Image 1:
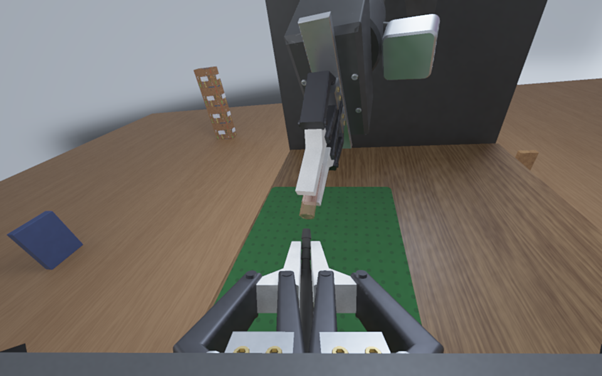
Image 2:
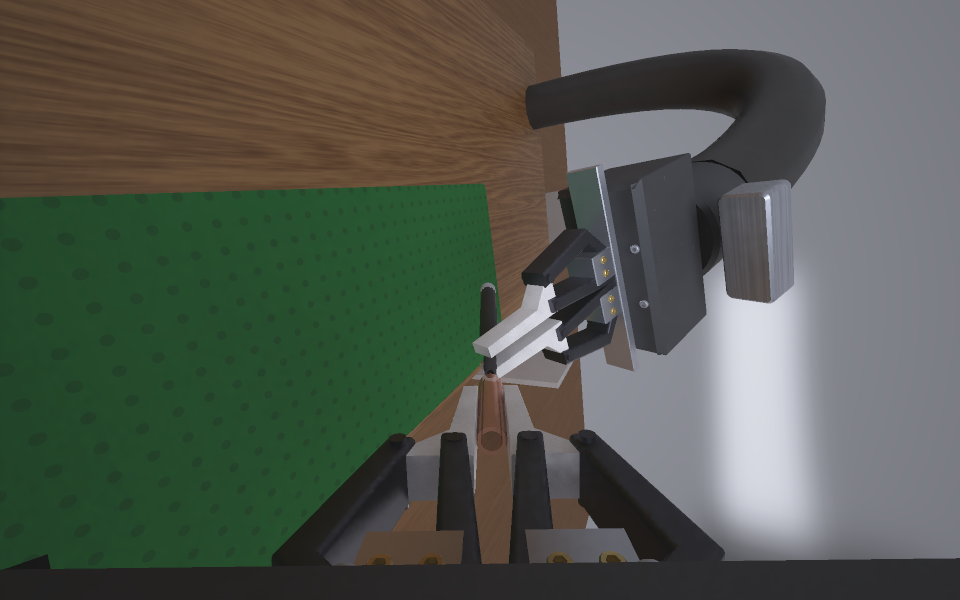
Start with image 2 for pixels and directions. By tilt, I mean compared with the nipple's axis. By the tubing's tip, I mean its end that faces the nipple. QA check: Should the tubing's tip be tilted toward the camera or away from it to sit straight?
The tip should be tilted 8° toward the camera.
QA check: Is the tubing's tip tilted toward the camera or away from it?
The tip is tilted 8° away from the camera.
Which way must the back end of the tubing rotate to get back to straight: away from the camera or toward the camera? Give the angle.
Away from the camera, 8°
